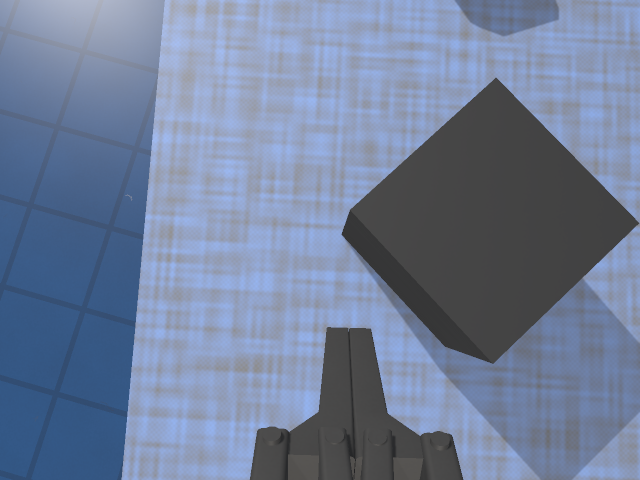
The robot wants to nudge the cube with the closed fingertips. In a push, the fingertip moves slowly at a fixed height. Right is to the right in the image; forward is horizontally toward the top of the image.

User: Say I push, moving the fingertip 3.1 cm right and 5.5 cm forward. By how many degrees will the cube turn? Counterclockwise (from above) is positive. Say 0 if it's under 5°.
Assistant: -36

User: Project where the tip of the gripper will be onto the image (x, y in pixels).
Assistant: [439, 183]

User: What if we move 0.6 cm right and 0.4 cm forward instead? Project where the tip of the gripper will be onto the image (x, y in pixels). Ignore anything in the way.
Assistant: [365, 338]

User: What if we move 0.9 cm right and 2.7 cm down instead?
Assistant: [368, 343]

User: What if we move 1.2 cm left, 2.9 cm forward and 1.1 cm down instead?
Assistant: [310, 263]

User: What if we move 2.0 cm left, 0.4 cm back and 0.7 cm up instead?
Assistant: [284, 366]
